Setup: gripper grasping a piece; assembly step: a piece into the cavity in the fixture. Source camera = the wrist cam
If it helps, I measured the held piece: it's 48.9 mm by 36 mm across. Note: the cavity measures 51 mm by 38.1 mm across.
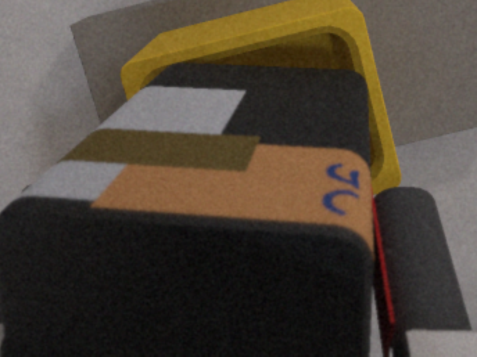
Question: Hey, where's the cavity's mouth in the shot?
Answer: (262, 127)
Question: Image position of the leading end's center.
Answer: (262, 137)
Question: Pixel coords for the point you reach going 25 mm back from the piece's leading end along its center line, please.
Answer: (243, 184)
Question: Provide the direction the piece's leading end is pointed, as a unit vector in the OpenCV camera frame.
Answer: [0.13, -0.20, 0.97]
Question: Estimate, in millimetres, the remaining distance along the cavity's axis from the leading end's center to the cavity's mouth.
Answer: 4.6 mm
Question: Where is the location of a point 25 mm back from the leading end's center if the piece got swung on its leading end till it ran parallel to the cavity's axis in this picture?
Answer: (259, 179)
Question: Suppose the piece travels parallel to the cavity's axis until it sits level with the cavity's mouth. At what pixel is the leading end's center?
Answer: (263, 130)
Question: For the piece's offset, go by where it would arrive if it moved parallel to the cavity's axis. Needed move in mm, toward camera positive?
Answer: 0.8 mm
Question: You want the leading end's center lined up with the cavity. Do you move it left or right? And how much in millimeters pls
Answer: 0.3 mm left
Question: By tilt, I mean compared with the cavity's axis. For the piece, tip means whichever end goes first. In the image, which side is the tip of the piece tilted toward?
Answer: Right
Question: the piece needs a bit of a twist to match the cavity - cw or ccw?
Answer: ccw
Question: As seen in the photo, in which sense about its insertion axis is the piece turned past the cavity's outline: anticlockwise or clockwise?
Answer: clockwise
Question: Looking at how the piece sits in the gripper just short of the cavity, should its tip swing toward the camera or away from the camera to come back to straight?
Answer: Its tip should swing 3° away from the camera.
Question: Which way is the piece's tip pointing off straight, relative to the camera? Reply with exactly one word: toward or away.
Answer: toward
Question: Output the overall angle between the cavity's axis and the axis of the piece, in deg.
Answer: 8
